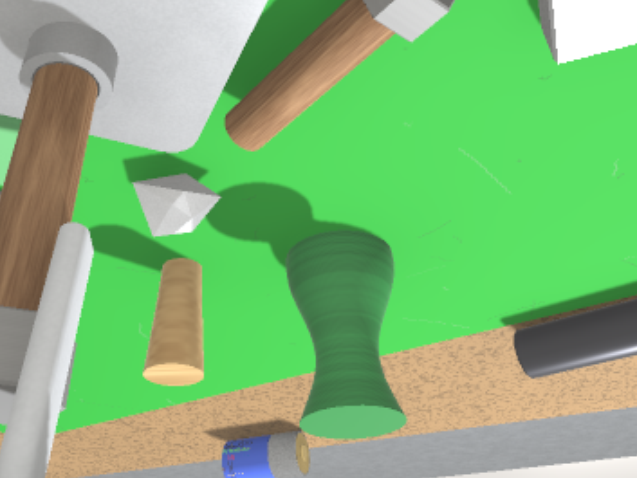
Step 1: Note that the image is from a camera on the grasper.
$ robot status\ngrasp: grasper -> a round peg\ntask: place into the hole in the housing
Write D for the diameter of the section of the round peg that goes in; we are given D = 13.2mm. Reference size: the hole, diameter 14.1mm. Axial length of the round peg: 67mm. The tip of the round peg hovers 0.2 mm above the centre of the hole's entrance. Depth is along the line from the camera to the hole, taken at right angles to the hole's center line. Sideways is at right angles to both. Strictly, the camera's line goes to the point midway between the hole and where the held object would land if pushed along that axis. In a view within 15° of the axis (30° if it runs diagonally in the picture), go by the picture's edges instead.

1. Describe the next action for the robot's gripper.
It's lined up and straight, so guide it straight in.

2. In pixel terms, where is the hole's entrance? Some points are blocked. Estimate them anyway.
(66, 85)

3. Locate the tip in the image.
(66, 85)

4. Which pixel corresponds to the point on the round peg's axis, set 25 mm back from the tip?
(42, 180)

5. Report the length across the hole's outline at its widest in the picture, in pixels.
69 px

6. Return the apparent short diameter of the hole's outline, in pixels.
44 px

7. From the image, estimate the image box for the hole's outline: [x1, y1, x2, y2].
[31, 61, 100, 107]

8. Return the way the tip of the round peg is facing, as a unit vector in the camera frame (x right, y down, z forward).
[-0.02, -0.78, 0.63]

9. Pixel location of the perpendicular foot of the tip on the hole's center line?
(66, 86)

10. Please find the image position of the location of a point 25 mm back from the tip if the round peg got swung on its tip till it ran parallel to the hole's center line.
(42, 180)

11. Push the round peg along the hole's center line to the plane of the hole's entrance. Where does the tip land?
(66, 85)
